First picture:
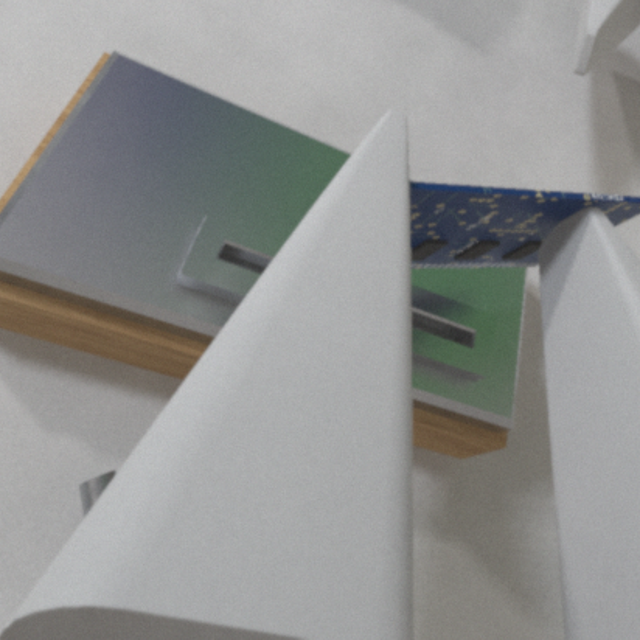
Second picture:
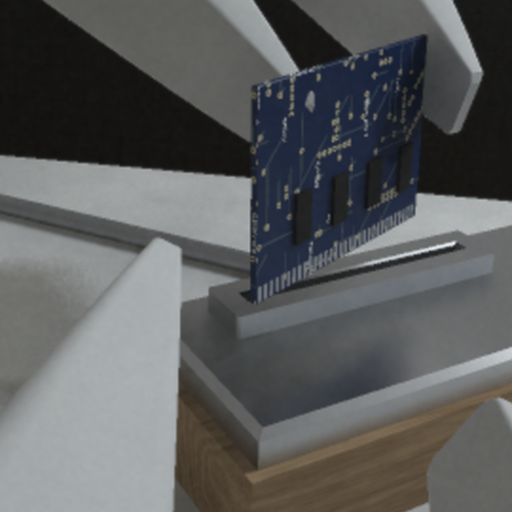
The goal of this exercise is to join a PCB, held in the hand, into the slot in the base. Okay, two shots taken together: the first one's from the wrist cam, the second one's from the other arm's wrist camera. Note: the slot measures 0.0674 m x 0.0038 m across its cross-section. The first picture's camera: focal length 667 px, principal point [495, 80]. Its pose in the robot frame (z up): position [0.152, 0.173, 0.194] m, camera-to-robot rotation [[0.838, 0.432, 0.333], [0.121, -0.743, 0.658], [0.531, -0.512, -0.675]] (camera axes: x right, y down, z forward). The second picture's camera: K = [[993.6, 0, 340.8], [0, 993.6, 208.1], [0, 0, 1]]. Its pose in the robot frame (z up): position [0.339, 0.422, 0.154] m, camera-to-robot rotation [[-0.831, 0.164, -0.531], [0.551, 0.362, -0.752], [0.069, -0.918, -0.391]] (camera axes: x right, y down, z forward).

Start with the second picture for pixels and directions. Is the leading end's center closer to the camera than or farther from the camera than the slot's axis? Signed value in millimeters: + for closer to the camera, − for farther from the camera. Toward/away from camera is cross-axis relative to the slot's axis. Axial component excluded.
15.4
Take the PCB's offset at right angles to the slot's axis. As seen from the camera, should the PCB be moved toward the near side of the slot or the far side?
far
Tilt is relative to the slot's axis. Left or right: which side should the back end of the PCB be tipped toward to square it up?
Right
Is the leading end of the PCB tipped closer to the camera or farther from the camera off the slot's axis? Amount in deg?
closer, 0.6 degrees
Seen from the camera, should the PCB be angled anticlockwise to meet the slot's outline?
No
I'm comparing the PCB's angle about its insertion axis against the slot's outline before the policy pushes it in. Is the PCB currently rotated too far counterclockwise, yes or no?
Yes.
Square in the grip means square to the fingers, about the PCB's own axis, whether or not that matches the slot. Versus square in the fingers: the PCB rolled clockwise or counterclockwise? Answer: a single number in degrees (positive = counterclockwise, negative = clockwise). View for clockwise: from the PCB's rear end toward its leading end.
20.8
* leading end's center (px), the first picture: [431, 265]
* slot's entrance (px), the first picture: [356, 297]
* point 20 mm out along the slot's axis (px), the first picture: [391, 271]
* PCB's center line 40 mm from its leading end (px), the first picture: [522, 208]
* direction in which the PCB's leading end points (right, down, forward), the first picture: [-0.54, 0.48, 0.69]
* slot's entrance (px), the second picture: [360, 269]
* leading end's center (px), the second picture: [341, 255]
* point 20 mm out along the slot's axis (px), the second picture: [366, 197]
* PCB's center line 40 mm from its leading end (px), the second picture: [348, 94]
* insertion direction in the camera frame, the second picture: [-0.07, 0.92, 0.39]
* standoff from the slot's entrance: 11.0 mm
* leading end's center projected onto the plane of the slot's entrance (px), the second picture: [337, 295]
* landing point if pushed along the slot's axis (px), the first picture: [411, 278]
